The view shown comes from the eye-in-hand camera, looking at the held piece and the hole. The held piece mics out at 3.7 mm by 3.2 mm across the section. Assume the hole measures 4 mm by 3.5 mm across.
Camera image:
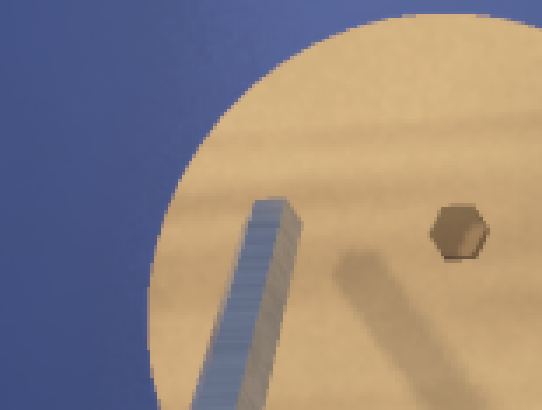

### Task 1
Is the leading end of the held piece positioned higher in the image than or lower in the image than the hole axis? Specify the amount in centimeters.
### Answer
higher, 0.12 cm

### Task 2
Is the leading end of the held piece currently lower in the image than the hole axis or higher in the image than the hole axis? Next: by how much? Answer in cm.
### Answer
higher, 0.12 cm

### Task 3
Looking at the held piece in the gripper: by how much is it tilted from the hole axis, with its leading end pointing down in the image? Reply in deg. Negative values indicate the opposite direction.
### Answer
-14

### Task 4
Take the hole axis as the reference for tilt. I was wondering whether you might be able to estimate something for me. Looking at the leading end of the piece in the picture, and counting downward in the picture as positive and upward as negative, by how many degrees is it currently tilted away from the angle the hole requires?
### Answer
-14°

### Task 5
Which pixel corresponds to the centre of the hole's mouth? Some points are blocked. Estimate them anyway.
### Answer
[459, 232]

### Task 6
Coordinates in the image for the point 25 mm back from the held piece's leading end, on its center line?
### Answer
[235, 374]

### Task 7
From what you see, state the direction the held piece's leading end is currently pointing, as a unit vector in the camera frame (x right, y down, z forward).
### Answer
[0.04, -0.08, 1.00]

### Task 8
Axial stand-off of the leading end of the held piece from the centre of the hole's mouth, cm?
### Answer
Unclear when looking along the axis: probably 0.00 to 1.70 cm. A side view would settle it.

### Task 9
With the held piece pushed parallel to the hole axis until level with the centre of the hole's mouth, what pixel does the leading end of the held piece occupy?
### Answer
[277, 214]

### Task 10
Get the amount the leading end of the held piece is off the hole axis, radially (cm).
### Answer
1.19 cm
